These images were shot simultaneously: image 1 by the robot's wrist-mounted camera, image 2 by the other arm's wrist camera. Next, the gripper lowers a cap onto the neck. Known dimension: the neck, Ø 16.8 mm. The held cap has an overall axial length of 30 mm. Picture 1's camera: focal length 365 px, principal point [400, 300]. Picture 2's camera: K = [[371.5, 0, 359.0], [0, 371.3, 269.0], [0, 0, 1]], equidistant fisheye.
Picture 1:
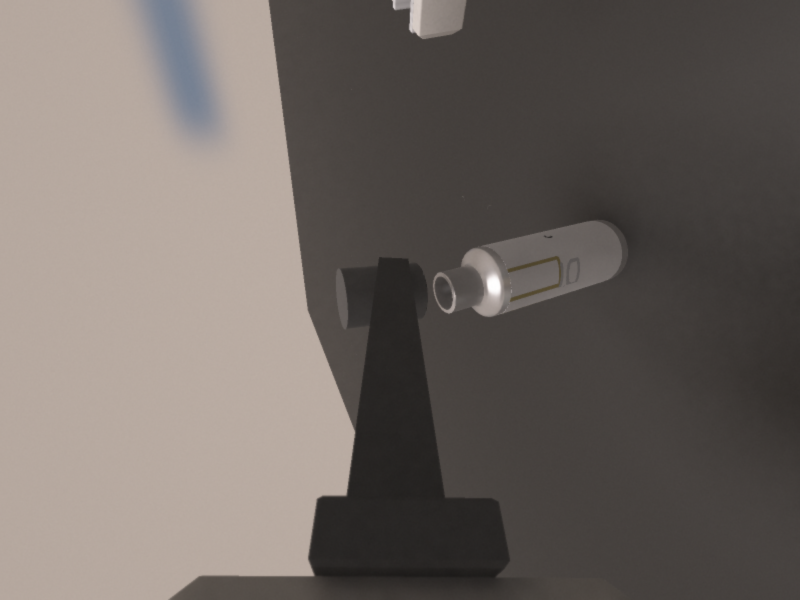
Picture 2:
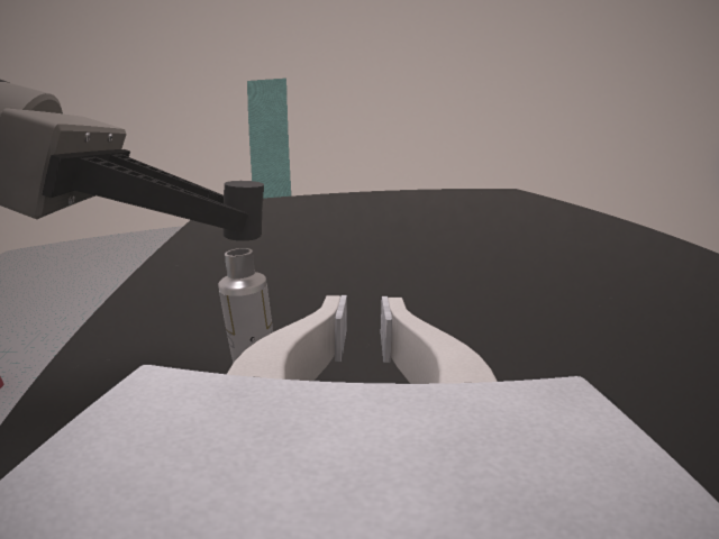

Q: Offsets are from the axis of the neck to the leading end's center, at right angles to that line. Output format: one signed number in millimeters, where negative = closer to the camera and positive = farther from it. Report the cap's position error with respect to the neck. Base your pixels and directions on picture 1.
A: 1.3
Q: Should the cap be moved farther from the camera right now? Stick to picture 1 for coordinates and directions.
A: No
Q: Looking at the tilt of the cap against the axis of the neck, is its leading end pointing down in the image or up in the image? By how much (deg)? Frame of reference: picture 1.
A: down, 8.3°
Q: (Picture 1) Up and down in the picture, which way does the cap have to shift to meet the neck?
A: Down
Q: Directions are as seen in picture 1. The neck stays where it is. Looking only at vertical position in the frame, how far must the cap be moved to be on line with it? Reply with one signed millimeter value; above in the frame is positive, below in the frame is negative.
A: -3.5 mm
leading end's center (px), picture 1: [416, 291]
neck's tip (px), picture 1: [443, 293]
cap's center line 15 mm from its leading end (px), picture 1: [379, 294]
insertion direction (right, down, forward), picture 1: [0.90, -0.24, 0.36]
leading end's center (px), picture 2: [242, 235]
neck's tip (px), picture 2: [238, 252]
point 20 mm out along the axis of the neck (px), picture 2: [234, 218]
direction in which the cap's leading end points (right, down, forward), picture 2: [-0.12, 0.92, 0.36]
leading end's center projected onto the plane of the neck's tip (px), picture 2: [244, 252]
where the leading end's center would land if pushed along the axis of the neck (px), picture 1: [439, 285]
